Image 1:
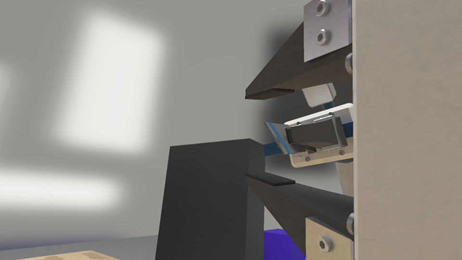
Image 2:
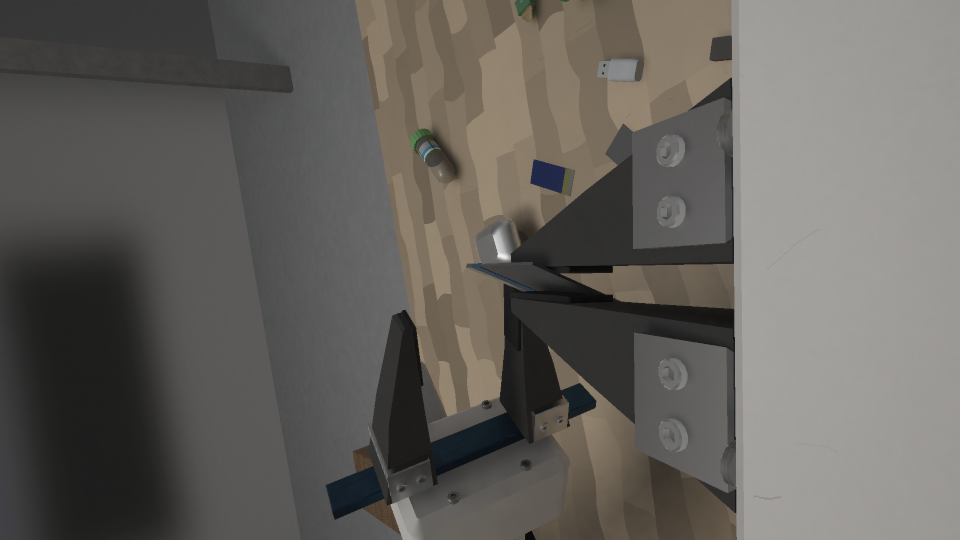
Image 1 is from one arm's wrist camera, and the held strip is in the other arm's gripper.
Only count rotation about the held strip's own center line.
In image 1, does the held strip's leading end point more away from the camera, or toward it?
Toward

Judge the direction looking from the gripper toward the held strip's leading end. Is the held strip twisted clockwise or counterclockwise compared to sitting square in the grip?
Clockwise
